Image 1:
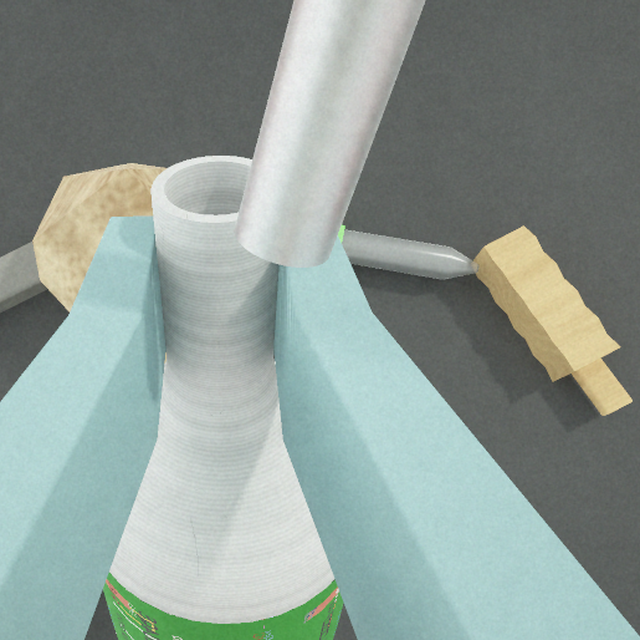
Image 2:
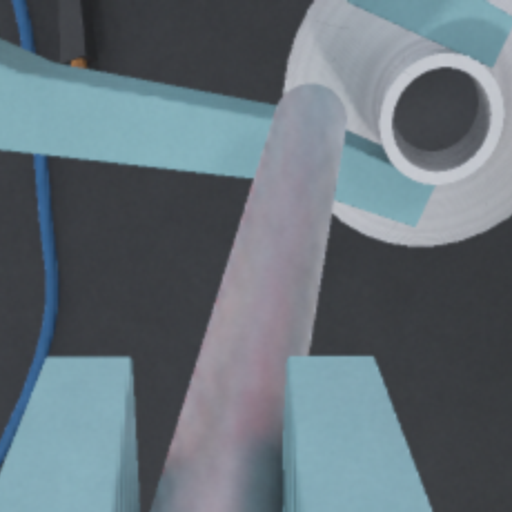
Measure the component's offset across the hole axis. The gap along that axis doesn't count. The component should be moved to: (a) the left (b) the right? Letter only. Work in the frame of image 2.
b
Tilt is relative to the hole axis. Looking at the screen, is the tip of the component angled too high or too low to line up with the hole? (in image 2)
Too high
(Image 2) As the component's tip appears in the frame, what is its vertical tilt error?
Tip tilted up
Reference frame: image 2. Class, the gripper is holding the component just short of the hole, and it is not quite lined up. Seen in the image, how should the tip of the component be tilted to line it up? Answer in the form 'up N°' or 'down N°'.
down 14°
